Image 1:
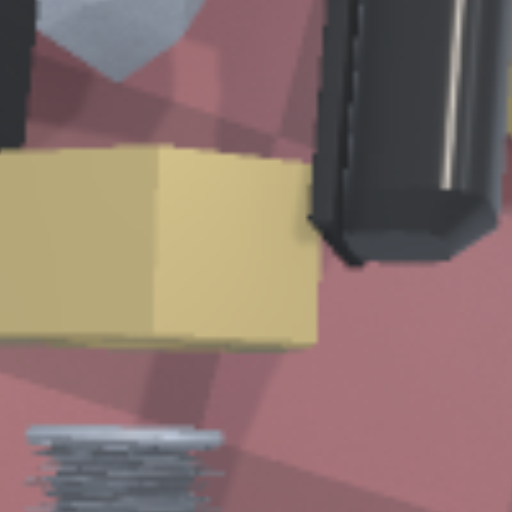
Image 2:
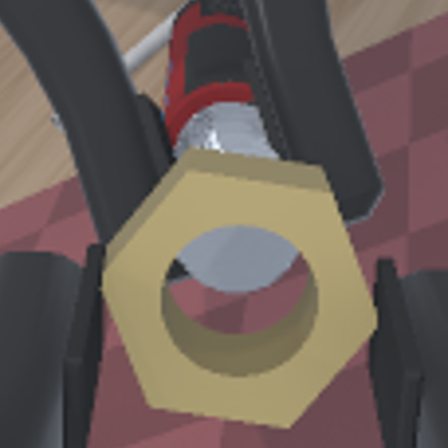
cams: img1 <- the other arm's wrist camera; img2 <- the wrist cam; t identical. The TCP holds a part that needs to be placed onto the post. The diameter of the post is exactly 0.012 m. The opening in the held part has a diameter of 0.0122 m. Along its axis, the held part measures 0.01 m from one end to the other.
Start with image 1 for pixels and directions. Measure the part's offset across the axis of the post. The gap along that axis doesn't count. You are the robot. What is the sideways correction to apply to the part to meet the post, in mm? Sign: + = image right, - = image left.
-0.6 mm
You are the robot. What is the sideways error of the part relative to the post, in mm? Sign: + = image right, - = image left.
+0.6 mm
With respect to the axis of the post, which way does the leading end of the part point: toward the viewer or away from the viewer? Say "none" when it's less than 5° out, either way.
none
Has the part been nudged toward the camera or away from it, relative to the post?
Away from it
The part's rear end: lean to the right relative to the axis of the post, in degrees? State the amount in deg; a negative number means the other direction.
0
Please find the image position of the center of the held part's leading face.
(137, 345)
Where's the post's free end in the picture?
(124, 427)
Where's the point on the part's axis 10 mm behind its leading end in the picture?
(143, 175)
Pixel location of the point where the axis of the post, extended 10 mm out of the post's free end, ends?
(129, 255)
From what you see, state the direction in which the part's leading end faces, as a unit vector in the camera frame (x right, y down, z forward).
[-0.03, 1.00, 0.04]
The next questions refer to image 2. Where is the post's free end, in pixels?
(237, 231)
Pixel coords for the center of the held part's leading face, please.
(237, 265)
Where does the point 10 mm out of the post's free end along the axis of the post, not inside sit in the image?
(241, 266)
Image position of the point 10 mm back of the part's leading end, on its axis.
(239, 300)
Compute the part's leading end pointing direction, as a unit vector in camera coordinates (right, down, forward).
[-0.01, -0.18, 0.98]
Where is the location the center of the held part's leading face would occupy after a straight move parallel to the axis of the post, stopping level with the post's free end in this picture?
(235, 248)
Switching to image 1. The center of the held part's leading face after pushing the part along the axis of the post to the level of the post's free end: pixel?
(134, 428)
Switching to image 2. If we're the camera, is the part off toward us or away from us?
away from us
